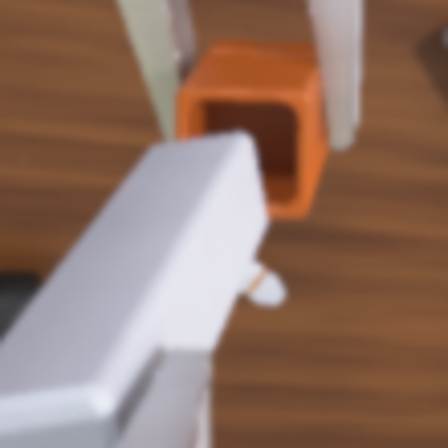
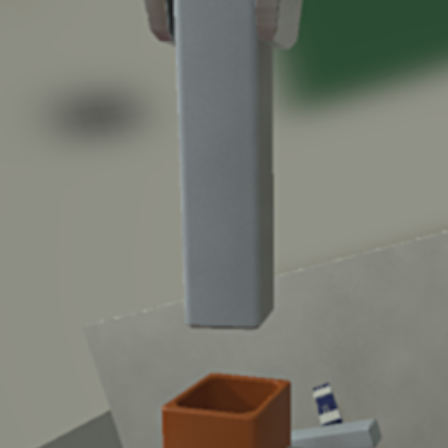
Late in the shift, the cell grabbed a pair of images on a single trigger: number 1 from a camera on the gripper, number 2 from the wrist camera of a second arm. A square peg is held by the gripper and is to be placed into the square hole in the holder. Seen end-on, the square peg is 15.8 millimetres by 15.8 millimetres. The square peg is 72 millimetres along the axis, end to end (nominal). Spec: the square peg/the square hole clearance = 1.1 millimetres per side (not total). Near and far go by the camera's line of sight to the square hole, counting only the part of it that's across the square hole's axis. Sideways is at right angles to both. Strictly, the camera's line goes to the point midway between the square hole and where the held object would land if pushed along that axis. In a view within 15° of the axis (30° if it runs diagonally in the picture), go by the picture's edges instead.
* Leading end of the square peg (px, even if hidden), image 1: [208, 186]
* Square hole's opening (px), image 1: [241, 154]
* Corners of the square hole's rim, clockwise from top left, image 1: [186, 99], [297, 104], [296, 208], [186, 204]
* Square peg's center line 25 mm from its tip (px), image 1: [166, 258]
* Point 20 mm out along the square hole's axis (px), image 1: [216, 204]
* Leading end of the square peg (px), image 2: [232, 319]
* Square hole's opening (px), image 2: [230, 392]
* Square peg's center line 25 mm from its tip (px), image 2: [230, 204]
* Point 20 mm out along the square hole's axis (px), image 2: [229, 307]
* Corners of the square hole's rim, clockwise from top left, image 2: [171, 405], [213, 375], [283, 381], [250, 413]
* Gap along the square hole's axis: 1.79 cm
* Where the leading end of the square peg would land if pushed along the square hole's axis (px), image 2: [233, 396]
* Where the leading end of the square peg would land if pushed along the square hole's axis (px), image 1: [231, 143]
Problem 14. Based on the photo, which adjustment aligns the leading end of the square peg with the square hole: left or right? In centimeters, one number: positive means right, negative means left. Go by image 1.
0.23
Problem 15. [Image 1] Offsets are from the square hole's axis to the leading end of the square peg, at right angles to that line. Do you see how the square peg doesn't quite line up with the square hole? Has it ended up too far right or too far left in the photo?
It's ended up too far left.
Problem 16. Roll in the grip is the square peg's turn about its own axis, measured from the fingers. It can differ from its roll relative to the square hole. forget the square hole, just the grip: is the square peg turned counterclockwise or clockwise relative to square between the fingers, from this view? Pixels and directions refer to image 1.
counterclockwise
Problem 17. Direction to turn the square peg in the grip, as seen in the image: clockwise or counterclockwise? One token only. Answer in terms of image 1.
clockwise
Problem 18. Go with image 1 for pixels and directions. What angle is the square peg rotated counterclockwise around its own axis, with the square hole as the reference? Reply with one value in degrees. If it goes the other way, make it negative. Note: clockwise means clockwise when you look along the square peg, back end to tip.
11
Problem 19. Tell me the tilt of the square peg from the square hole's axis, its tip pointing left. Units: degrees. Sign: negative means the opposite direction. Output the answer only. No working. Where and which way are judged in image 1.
-1
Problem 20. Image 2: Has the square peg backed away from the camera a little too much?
No
